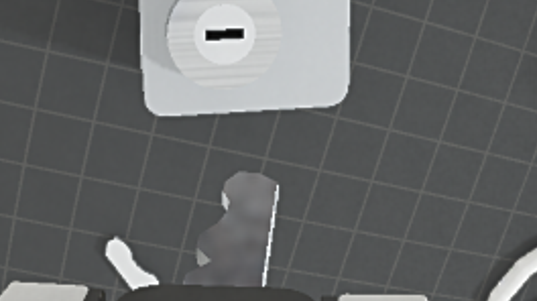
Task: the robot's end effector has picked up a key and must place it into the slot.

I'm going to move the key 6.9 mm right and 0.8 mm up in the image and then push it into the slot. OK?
Not yet. Swing the key's tail end 14° right and 3° up in the image, pivoting on its tip. Then make that move, and push it straight in.
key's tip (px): (248, 179)
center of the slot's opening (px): (224, 34)
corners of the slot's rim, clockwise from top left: (205, 29), (243, 28), (244, 38), (205, 40)
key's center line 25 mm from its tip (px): (226, 273)
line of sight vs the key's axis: 26°
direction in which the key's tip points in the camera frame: [0.03, -0.40, 0.92]
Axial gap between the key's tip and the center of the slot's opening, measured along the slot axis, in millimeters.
Can't tell exactly from nearly end-on: about 77 to 98 mm. A look from the side would settle it.
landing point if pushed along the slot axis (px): (195, 39)
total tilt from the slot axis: 14°
